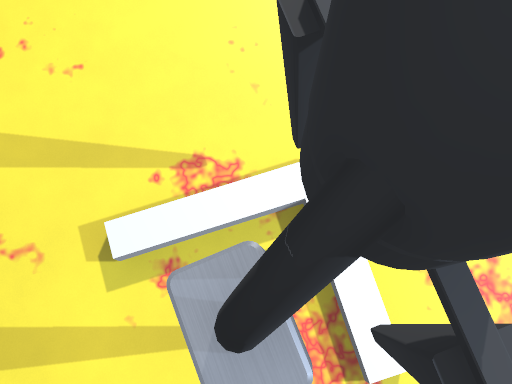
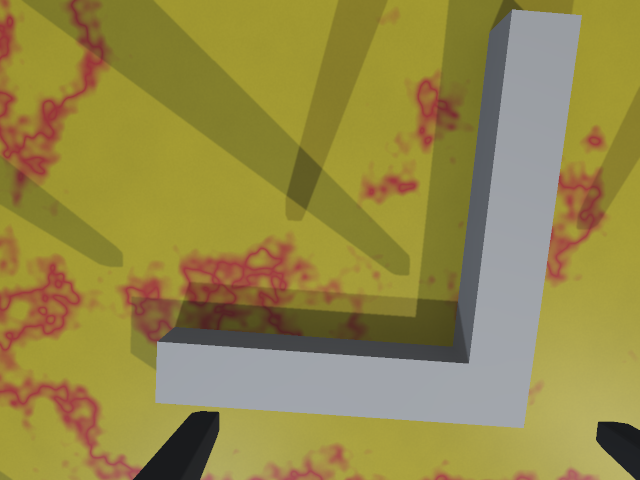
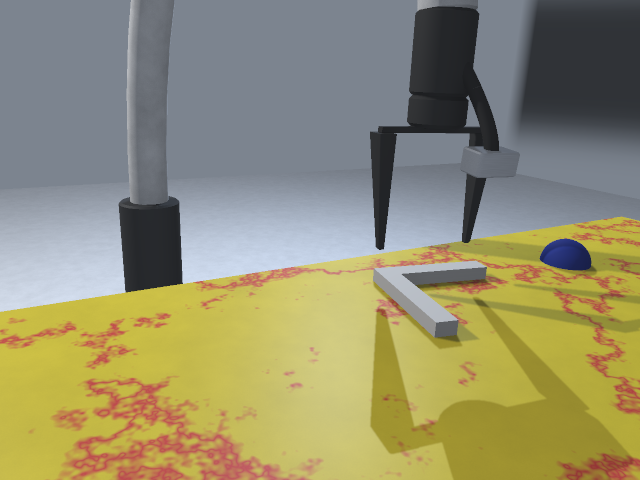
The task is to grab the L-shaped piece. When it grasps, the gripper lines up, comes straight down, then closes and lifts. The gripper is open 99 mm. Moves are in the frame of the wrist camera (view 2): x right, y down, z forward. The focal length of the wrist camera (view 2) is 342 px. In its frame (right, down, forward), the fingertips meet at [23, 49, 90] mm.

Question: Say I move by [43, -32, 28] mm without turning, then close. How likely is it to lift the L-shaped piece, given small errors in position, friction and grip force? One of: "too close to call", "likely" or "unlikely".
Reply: likely

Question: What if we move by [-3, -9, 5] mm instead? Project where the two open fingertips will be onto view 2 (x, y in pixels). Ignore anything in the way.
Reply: [213, 379] and [571, 388]

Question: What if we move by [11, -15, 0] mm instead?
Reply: [262, 365] and [639, 375]
